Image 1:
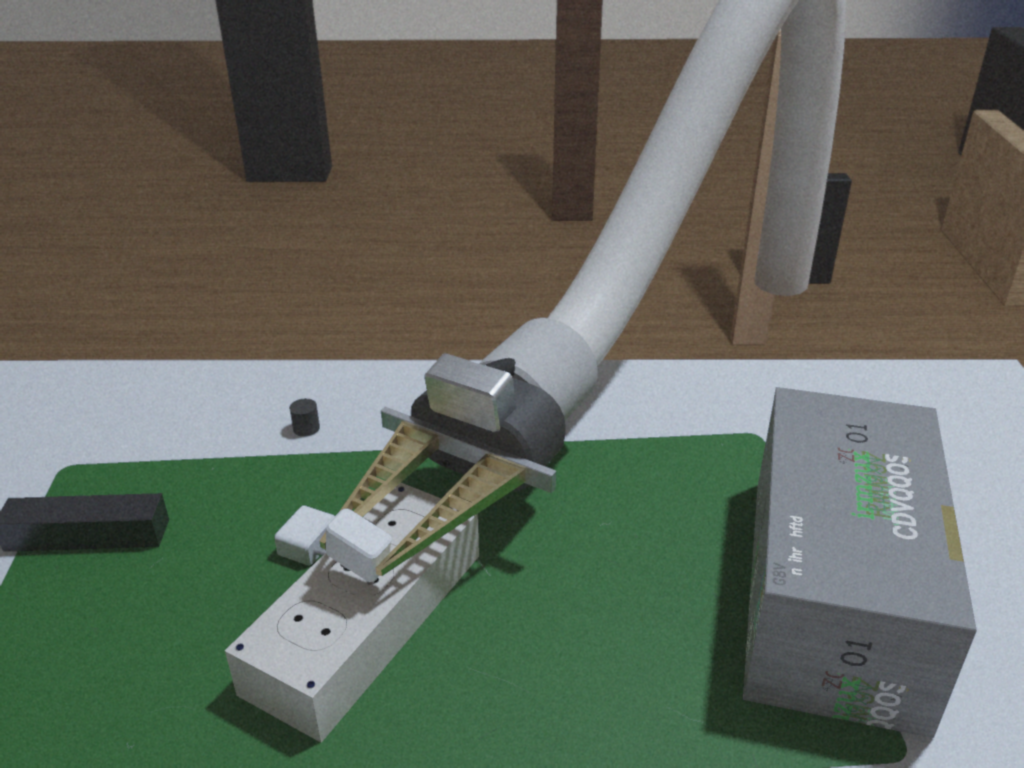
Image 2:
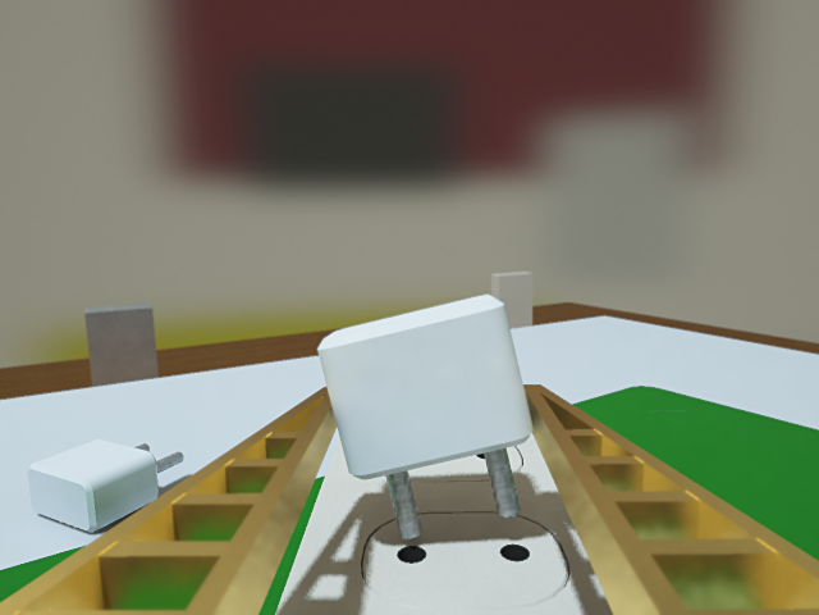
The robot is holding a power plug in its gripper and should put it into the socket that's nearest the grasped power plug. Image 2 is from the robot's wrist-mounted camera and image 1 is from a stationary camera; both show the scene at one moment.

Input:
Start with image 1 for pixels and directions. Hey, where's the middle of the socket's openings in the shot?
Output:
(361, 574)
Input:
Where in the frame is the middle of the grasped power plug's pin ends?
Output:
(356, 573)
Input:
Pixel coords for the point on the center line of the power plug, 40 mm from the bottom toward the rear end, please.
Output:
(358, 532)
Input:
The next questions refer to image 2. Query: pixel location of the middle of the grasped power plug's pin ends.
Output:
(460, 524)
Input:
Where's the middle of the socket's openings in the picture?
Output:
(463, 553)
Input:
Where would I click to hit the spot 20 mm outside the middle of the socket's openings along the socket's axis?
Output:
(463, 450)
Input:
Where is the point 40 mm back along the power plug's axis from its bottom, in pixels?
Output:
(410, 319)
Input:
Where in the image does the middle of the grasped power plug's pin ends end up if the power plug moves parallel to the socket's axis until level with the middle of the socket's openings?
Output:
(461, 542)
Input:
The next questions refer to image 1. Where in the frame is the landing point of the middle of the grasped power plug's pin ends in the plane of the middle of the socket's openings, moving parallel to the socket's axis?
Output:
(357, 578)
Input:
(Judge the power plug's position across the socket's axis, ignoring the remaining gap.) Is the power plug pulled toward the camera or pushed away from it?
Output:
pulled
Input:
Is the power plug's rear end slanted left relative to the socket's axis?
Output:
no
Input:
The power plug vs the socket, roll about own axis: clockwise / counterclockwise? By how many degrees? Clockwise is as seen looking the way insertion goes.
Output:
clockwise, 1 degree
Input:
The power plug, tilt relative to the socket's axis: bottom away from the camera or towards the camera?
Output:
away
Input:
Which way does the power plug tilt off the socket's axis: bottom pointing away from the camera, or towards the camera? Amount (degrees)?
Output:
away, 13 degrees
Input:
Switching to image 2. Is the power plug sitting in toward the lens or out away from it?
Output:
out
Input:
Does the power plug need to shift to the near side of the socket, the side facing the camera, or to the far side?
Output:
near
